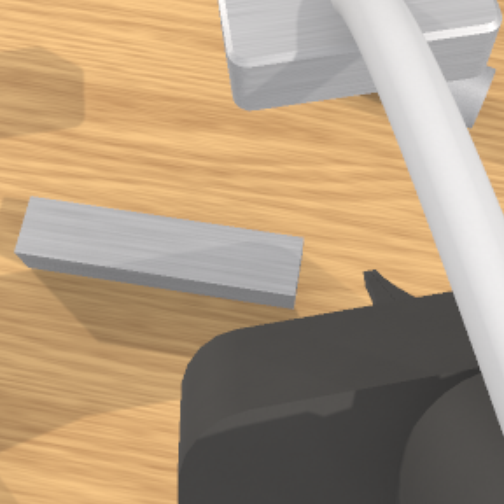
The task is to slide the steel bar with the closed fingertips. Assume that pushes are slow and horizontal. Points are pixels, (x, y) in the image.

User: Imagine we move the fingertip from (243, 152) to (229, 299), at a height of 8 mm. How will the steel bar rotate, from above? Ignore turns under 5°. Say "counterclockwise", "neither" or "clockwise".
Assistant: clockwise
